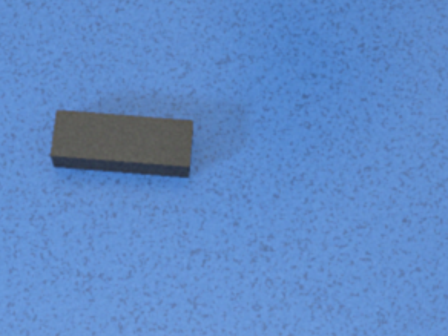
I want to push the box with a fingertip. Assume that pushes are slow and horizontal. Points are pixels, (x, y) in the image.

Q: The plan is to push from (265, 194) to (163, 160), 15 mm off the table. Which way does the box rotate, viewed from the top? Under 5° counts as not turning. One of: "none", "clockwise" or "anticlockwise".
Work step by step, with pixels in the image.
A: In the image, it goes mostly left.
The center of mass is at (123, 144).
The push's line passes through the center of mass.
Pushing left, through the center of mass, slides it with almost no turn.
Answer: none
